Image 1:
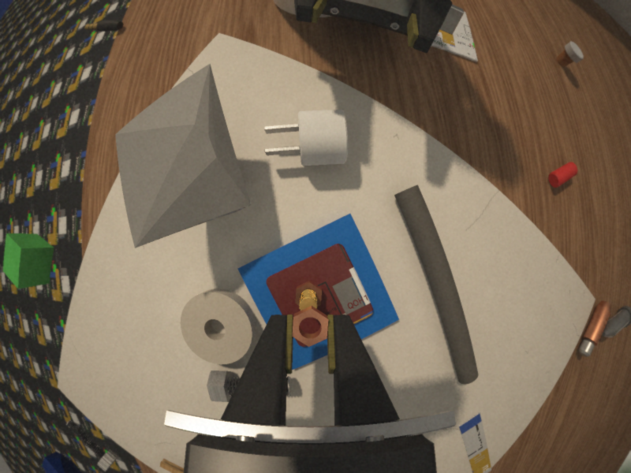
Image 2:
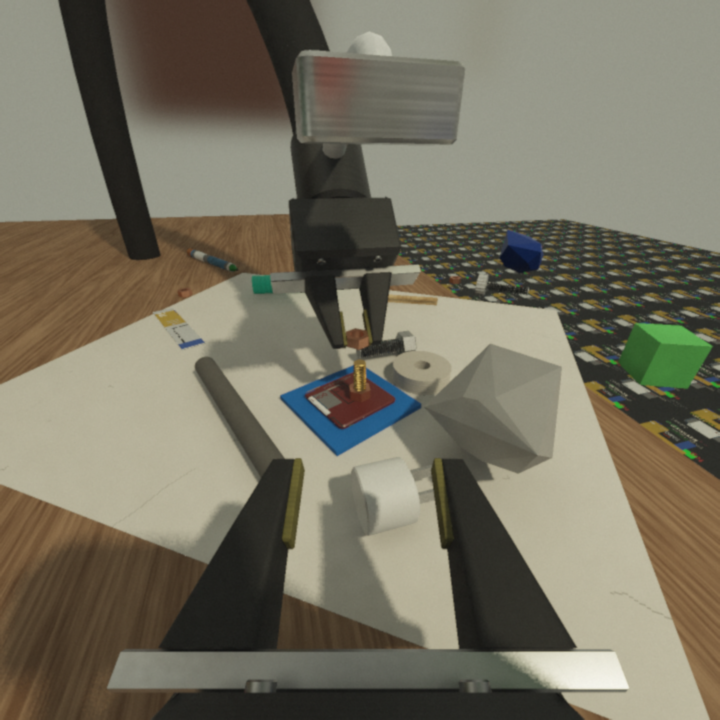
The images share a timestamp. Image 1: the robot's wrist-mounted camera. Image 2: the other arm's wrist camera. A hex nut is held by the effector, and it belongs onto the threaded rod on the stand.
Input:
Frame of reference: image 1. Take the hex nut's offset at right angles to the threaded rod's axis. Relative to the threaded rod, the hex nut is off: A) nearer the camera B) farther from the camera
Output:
B
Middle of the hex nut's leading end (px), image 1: [310, 323]
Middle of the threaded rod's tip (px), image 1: [308, 306]
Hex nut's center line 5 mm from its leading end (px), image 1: [310, 326]
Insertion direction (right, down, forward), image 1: [0.00, 0.00, 1.00]
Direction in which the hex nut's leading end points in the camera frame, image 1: [0.00, 0.07, 1.00]
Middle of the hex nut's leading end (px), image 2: [356, 343]
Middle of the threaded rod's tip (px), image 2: [359, 362]
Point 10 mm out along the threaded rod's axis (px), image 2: [359, 348]
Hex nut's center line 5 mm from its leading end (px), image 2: [357, 336]
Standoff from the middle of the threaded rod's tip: 11 mm
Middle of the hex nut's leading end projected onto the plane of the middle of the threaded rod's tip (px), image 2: [356, 359]
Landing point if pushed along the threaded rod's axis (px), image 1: [310, 315]
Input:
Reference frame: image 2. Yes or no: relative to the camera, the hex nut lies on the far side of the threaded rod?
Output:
Yes
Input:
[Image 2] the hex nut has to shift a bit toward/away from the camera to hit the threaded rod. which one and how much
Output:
toward, 4 mm
